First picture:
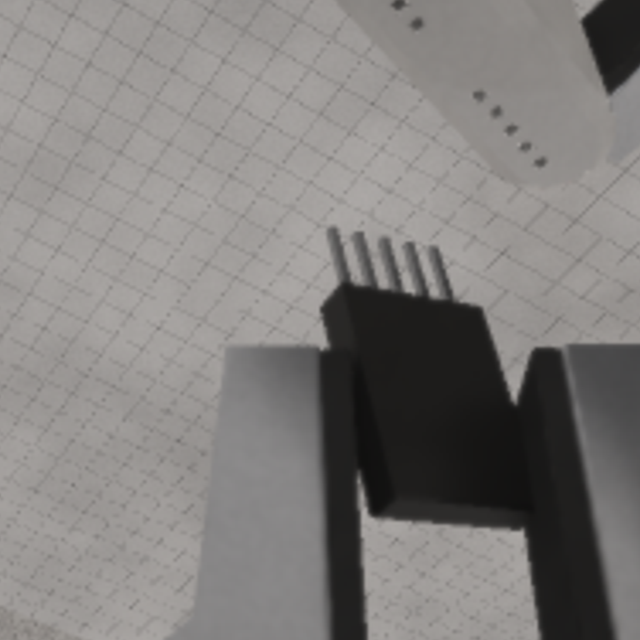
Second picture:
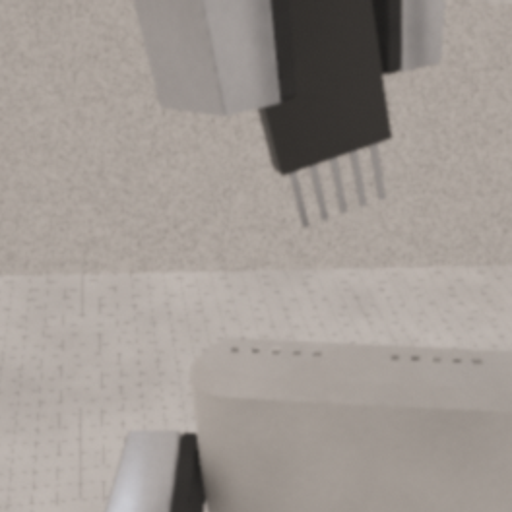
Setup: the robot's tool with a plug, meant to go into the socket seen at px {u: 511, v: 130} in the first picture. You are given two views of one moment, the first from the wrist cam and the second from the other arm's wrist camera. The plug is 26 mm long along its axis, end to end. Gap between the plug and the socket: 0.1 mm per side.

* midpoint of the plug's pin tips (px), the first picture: (383, 239)
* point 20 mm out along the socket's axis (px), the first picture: (550, 278)
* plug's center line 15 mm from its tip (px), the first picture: (424, 386)
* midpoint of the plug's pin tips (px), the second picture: (344, 212)
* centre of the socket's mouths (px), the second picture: (275, 350)
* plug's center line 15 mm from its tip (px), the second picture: (317, 79)
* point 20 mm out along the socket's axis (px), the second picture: (270, 189)
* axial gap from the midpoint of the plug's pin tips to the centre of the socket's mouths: 13.5 mm
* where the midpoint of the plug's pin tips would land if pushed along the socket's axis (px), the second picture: (340, 310)
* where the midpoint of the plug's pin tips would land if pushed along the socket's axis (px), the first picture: (370, 143)

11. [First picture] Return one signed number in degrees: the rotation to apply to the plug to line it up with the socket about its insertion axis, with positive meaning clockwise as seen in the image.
23.7

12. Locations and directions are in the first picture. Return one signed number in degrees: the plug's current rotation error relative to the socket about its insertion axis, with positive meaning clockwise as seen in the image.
-23.7

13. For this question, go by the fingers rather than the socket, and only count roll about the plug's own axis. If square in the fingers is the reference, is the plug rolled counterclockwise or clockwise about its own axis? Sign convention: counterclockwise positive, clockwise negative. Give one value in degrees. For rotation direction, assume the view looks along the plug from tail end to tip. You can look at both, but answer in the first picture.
-26.0

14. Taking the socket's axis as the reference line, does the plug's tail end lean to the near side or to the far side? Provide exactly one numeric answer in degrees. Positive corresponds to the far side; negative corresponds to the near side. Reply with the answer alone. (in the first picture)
12.1

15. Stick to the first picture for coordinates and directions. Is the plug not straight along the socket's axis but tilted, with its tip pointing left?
yes

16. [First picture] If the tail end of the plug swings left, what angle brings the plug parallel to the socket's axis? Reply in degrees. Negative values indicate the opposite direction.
5.3
